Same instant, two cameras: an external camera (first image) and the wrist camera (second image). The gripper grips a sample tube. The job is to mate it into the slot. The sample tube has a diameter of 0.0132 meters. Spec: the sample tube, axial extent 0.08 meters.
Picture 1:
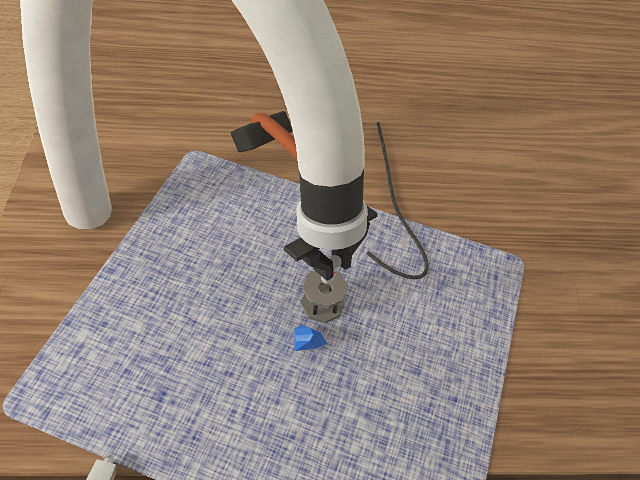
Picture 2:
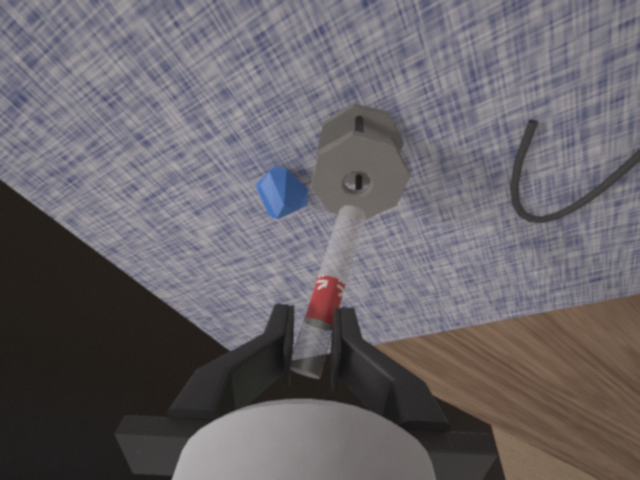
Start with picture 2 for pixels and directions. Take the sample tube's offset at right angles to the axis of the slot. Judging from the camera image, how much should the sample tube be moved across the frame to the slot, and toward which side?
2 mm toward the right

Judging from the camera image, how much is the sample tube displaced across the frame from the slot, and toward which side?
2 mm toward the left

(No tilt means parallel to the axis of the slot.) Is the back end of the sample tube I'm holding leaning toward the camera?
No.

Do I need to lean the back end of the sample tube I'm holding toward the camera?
Yes.

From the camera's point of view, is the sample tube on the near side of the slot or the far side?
The far side.

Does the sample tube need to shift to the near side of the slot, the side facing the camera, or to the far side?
near

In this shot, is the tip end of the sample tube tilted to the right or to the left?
It's tilted to the right.

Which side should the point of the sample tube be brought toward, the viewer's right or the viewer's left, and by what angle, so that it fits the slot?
The viewer's left, 13°
